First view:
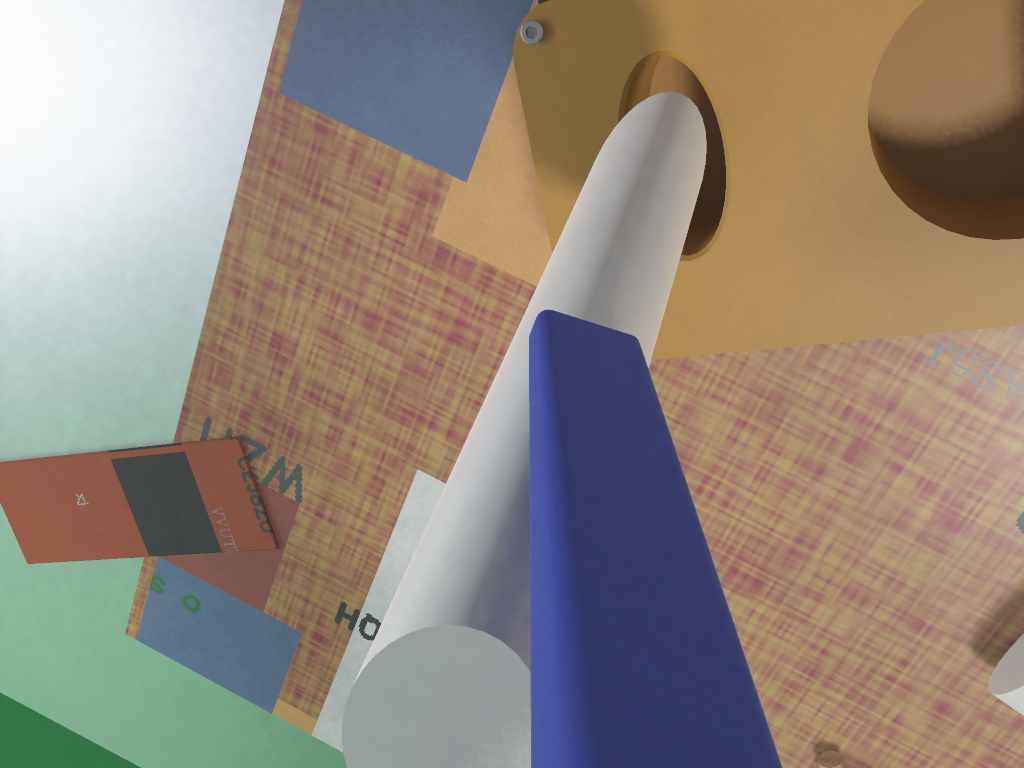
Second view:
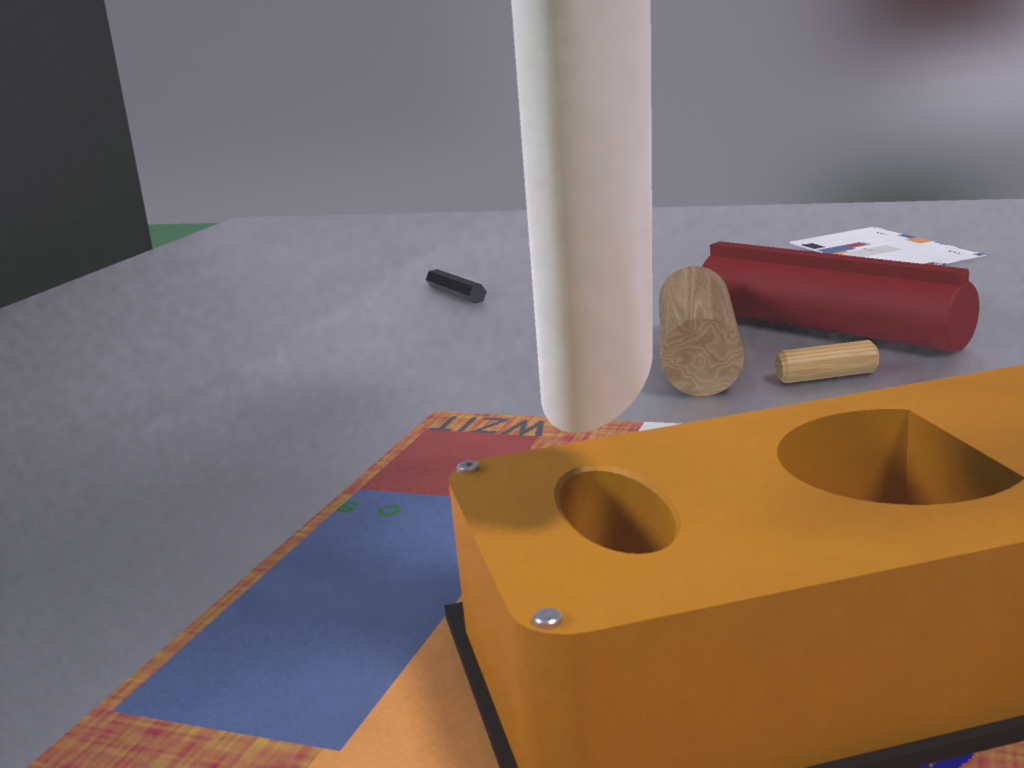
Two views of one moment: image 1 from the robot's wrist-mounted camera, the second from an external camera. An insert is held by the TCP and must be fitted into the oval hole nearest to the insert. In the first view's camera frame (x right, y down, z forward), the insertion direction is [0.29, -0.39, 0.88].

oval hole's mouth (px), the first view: (673, 159)
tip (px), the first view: (640, 192)
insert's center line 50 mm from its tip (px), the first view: (580, 353)
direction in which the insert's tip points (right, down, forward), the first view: [0.27, -0.62, 0.74]
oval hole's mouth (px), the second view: (614, 505)
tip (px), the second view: (598, 369)
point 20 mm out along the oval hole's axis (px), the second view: (609, 414)
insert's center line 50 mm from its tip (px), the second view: (588, 129)
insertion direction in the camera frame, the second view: [0.09, 0.94, 0.33]
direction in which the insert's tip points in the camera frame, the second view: [0.08, 0.82, 0.57]
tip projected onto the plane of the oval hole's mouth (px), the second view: (607, 506)
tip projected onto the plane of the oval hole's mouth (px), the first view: (665, 160)
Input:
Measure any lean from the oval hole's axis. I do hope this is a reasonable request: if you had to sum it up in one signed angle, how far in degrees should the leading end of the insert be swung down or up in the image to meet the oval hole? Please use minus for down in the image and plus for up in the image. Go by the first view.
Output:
-15°
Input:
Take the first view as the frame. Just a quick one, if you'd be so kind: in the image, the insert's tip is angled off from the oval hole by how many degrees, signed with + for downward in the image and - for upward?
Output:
-15°
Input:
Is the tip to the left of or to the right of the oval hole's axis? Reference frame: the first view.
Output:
left
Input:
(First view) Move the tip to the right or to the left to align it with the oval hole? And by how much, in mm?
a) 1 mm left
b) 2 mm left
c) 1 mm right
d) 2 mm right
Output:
d
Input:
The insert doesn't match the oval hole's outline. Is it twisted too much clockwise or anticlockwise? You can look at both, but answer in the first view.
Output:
clockwise
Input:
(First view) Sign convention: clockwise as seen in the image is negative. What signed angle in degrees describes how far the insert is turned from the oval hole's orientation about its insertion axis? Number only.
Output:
-32
